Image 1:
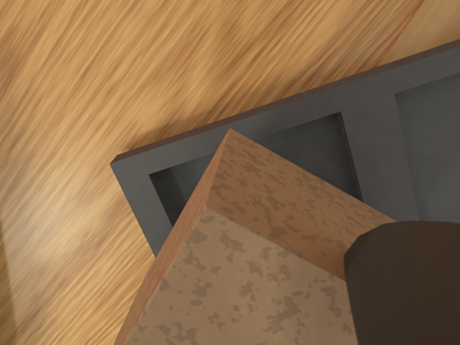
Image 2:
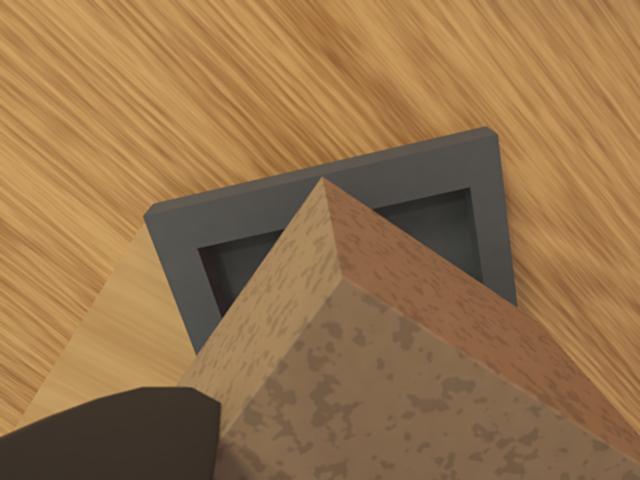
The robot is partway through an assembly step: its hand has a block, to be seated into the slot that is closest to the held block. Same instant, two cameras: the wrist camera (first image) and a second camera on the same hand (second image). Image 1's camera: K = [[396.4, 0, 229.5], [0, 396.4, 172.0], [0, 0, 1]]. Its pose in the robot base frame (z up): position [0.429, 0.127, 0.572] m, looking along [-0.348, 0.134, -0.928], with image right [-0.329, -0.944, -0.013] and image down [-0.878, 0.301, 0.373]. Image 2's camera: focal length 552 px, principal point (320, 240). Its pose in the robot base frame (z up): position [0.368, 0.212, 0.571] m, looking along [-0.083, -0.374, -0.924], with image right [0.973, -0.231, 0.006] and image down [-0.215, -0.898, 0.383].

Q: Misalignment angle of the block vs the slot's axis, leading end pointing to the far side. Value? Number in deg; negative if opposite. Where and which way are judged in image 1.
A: 2
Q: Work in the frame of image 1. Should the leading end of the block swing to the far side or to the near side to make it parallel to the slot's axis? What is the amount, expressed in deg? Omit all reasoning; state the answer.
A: 2° to the near side
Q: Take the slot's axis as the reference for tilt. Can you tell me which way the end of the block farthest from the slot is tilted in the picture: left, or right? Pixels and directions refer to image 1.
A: Left
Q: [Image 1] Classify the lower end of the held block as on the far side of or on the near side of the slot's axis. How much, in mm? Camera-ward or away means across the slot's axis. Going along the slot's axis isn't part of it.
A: 1.7 mm to the far side
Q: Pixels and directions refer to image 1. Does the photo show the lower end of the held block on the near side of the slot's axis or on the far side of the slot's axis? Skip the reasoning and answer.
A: far side
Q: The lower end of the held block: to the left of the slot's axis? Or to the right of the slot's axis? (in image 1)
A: left
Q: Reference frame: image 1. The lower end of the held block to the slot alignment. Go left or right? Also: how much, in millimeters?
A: 2.6 mm right
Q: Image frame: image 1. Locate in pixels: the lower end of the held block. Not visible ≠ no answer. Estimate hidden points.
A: (266, 253)
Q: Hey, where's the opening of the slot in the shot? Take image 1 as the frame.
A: (271, 228)
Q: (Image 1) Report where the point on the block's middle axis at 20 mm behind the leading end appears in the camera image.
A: (267, 294)
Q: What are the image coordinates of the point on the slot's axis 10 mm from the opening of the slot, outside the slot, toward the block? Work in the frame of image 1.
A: (273, 244)
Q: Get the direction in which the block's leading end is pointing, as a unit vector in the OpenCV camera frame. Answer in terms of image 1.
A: [0.08, -0.35, 0.93]
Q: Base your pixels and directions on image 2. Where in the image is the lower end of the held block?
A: (355, 355)
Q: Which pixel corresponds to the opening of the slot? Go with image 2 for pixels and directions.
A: (359, 335)
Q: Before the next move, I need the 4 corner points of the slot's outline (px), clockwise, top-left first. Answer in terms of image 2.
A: (197, 248), (470, 187), (501, 410), (269, 454)
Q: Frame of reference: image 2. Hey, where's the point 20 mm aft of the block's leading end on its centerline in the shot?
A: (365, 410)
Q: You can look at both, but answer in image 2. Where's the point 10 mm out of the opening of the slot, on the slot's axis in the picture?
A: (362, 358)
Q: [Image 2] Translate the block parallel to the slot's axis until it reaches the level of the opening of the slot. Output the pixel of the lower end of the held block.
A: (351, 326)
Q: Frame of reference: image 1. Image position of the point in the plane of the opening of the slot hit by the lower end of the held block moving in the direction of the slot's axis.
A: (264, 233)
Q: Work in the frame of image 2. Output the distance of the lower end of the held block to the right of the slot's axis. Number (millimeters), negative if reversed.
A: -1.6
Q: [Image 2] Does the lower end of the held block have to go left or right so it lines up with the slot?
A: right
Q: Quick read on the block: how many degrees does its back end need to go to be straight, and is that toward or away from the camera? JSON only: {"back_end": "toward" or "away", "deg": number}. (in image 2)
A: {"back_end": "away", "deg": 3}
